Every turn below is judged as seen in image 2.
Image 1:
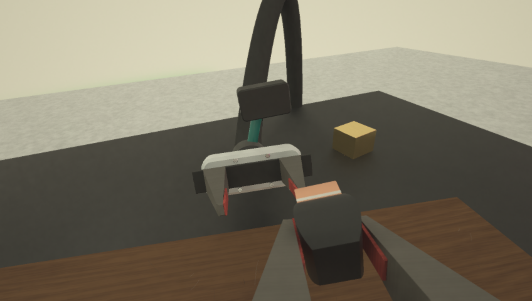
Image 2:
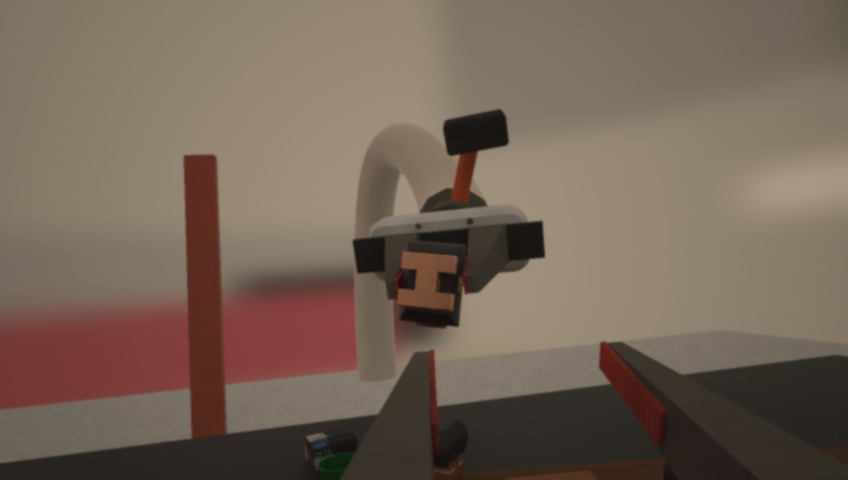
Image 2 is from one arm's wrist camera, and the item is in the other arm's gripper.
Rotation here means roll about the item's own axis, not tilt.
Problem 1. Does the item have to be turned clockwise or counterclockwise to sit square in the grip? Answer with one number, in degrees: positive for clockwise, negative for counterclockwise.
-10
